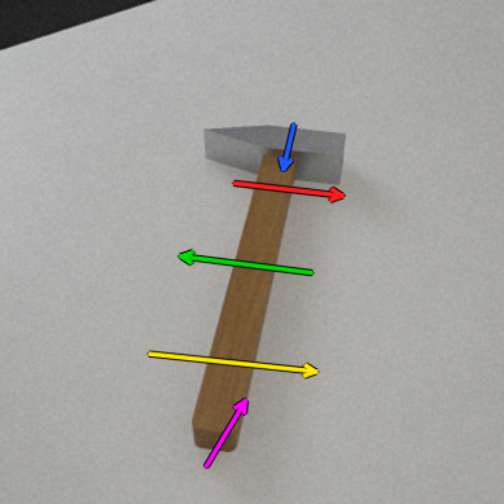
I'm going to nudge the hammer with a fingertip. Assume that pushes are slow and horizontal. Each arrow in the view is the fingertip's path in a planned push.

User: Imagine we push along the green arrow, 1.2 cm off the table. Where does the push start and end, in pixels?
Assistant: From (311, 272) to (181, 256)

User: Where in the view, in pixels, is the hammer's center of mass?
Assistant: (282, 167)

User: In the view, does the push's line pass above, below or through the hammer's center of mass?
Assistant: Below it

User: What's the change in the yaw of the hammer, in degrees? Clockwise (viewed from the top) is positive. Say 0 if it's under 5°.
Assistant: 33
